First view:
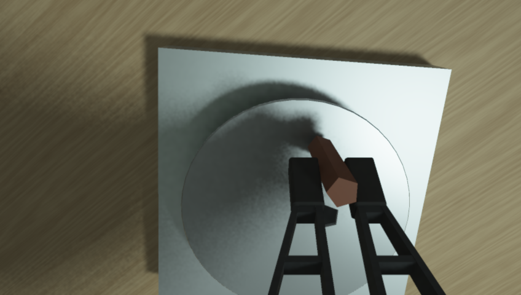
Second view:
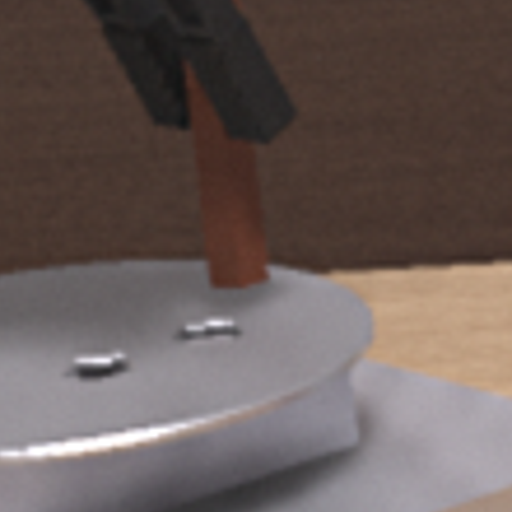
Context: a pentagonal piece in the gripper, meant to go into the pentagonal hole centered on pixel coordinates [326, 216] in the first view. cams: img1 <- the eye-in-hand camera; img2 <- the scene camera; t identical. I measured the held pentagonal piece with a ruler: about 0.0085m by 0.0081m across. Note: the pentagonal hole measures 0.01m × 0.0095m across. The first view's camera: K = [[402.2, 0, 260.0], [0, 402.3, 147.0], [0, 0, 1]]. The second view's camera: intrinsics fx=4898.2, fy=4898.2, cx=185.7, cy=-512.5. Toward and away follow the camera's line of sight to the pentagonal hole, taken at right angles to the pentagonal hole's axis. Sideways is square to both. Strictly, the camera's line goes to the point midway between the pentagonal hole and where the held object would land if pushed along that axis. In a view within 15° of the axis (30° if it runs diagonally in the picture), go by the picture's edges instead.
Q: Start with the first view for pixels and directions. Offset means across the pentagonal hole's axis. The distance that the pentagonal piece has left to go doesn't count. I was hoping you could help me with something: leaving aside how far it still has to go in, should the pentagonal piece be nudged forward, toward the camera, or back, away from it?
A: back
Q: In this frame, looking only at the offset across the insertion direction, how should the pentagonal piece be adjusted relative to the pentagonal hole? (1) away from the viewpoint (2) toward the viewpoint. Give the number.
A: 1
